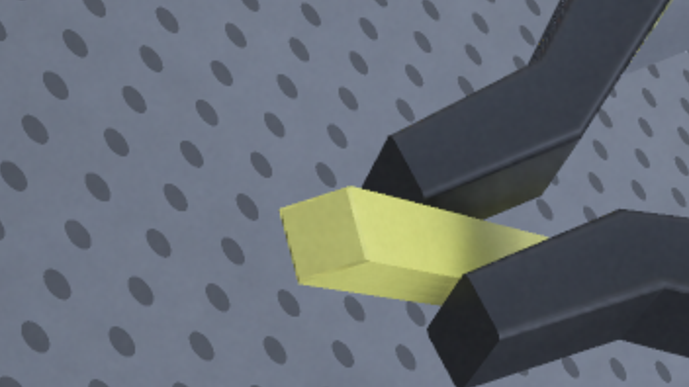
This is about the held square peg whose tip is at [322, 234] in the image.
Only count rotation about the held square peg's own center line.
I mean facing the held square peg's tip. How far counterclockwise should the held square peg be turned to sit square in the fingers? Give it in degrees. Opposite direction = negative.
13.5
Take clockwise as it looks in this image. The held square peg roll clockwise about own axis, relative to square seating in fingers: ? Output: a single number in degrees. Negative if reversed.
13.5
